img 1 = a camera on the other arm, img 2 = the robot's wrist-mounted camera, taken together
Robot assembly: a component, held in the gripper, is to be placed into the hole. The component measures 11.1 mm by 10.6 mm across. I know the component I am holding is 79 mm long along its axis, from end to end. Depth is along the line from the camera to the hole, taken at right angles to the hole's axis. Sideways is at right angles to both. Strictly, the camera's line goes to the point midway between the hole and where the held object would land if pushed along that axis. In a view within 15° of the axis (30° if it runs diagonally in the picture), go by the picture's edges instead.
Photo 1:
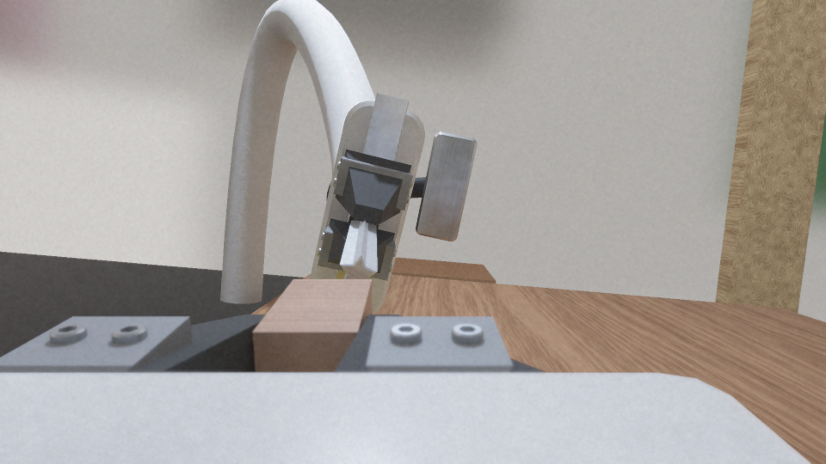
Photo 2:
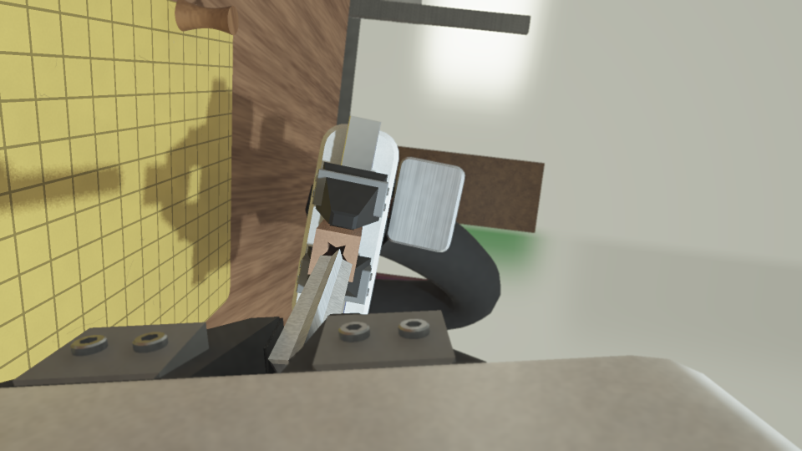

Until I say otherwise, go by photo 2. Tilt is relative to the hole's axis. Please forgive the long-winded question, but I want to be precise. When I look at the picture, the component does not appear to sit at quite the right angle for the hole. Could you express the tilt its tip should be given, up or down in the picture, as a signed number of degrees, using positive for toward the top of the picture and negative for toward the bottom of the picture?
-4°
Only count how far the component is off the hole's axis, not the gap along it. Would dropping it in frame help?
Yes
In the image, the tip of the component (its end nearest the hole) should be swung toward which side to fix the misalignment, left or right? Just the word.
left
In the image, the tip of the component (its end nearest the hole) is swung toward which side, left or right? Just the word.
right
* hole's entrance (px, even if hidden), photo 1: [333, 315]
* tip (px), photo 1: [357, 274]
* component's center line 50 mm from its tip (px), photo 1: [361, 240]
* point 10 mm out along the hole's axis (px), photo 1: [339, 301]
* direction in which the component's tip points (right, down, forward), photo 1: [0.07, 0.19, -0.98]
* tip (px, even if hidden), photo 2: [335, 264]
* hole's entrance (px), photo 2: [334, 255]
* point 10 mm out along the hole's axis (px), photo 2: [332, 260]
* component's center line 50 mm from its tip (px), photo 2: [315, 319]
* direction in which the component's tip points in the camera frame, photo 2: [-0.03, -0.19, 0.98]
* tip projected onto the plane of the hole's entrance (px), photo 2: [340, 249]
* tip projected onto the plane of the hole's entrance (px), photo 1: [344, 308]
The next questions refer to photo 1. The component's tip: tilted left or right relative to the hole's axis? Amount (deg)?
right, 4°
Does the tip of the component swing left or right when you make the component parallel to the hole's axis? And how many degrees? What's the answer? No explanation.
left, 4°
